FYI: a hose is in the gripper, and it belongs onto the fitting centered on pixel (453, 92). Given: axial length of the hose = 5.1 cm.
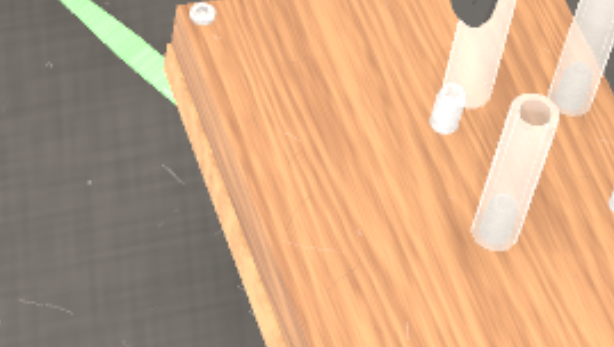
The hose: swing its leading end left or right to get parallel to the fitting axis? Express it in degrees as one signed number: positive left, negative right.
2
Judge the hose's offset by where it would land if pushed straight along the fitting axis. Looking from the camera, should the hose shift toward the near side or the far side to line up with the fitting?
Far side
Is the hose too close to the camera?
Yes.
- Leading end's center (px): (466, 90)
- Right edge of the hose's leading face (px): (490, 96)
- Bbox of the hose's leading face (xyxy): [442, 72, 490, 109]
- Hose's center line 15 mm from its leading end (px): (476, 52)
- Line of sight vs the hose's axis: 42°
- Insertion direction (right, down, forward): [-0.28, 0.67, 0.69]
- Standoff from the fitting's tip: 21 mm
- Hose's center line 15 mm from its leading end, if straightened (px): (478, 53)
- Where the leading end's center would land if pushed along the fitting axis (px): (451, 141)
